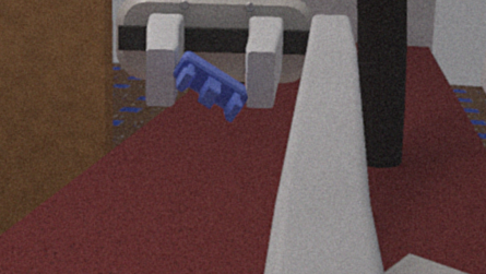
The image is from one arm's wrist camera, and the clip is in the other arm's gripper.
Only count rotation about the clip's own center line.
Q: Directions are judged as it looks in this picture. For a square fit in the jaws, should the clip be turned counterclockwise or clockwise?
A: Counterclockwise
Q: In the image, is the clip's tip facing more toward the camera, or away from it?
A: Toward
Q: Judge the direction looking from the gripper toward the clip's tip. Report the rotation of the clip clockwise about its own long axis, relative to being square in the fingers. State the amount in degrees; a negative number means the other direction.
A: -31.5
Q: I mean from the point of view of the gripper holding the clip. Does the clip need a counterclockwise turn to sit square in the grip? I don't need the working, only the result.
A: No
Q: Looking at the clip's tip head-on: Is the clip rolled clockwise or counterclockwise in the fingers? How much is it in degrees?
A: Clockwise, 31.5°
